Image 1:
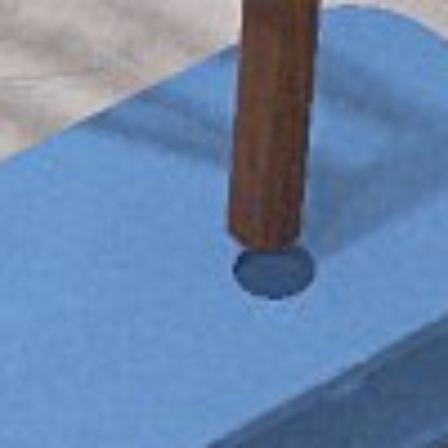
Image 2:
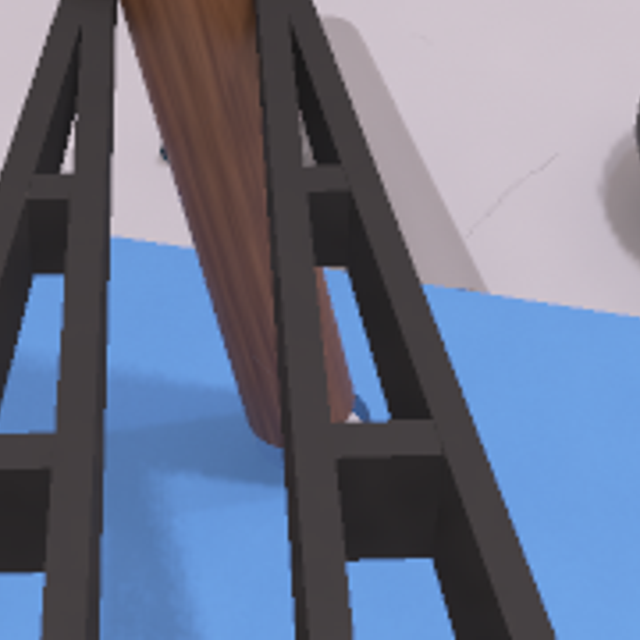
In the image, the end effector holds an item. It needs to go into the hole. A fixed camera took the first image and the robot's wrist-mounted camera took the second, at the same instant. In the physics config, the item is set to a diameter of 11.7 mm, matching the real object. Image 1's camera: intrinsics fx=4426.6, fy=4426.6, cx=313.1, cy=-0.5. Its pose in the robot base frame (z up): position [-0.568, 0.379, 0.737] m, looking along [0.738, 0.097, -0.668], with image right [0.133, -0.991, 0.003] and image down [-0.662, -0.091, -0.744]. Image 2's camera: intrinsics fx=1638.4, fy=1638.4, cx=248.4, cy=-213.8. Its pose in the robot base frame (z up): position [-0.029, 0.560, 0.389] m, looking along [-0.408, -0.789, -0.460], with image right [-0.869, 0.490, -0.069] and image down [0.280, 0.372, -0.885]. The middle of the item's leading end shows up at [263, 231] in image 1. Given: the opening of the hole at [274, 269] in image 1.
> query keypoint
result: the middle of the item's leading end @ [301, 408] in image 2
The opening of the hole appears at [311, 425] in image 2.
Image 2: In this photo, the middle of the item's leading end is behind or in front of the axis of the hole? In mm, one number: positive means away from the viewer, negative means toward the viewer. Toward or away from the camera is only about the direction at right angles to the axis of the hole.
-2.9

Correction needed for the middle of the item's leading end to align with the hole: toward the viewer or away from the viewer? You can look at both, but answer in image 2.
Away
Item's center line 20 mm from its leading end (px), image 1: [271, 128]
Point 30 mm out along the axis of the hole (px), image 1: [274, 129]
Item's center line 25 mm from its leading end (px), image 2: [252, 234]
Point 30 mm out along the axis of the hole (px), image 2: [296, 213]
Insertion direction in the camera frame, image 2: [0.07, 0.89, 0.46]
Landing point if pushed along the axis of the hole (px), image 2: [304, 447]
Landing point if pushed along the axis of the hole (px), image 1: [263, 258]

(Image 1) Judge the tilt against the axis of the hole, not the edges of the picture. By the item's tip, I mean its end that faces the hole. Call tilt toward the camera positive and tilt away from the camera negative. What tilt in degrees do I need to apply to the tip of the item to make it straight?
-7°

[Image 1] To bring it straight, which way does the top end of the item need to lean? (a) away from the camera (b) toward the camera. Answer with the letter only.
b
